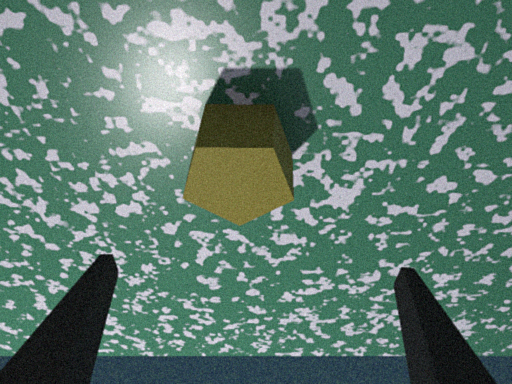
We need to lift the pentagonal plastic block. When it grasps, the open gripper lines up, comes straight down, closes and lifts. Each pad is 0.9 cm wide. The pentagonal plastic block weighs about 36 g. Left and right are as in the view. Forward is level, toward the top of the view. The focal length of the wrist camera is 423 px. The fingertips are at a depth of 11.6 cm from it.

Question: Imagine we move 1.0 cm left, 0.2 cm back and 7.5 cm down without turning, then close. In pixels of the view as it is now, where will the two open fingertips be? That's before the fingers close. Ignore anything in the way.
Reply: [142, 111] and [334, 119]

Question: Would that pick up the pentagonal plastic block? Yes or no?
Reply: Yes
